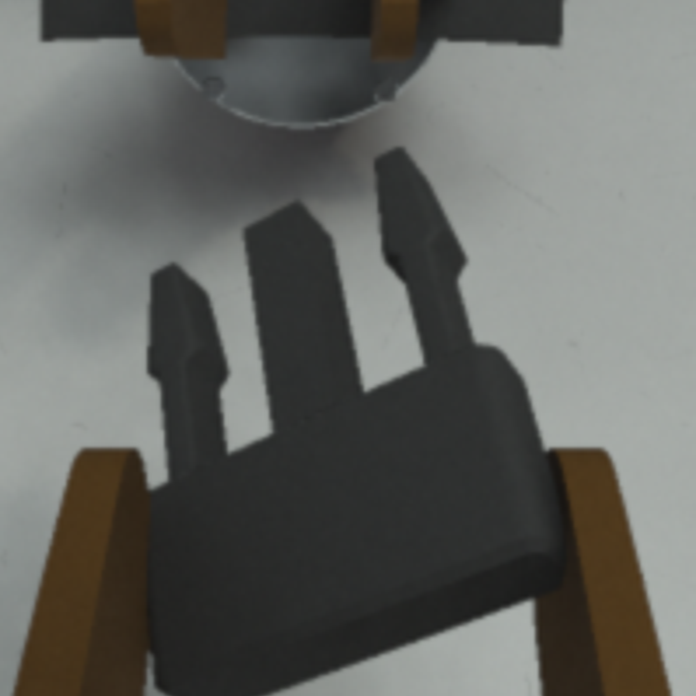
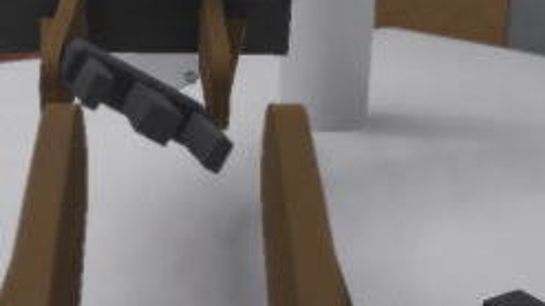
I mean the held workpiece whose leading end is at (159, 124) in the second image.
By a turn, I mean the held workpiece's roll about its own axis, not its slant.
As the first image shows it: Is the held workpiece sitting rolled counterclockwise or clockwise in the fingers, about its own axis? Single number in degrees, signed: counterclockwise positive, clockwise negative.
29
